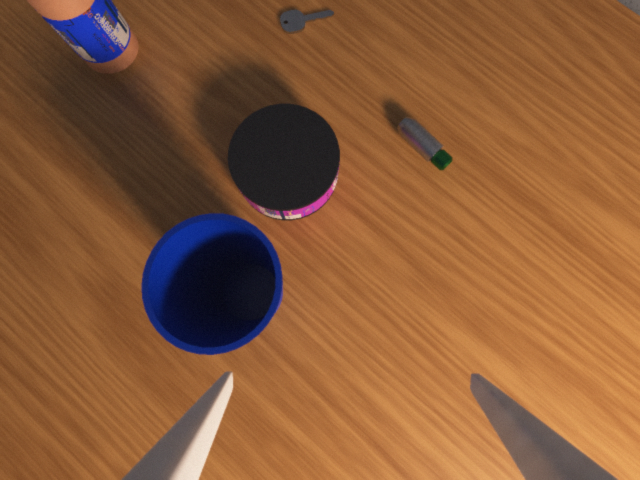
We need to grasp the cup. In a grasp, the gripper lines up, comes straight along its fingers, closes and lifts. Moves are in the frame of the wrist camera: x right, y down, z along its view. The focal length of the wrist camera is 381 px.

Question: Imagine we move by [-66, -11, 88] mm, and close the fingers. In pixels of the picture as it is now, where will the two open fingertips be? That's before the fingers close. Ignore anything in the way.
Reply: [151, 303] and [290, 303]

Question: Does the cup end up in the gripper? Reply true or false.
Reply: true

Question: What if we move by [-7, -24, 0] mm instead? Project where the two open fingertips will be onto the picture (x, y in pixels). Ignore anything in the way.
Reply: [212, 308] and [449, 309]

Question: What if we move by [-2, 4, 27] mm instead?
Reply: [244, 364] and [440, 365]

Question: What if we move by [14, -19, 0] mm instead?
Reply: [274, 322] and [512, 324]

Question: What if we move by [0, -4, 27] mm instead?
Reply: [249, 344] and [445, 345]

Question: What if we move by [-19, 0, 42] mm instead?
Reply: [212, 345] and [391, 346]

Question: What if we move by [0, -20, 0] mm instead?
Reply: [232, 318] and [470, 320]

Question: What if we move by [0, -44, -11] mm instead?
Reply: [224, 248] and [484, 249]

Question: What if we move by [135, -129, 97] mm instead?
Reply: [500, 100] and [635, 100]
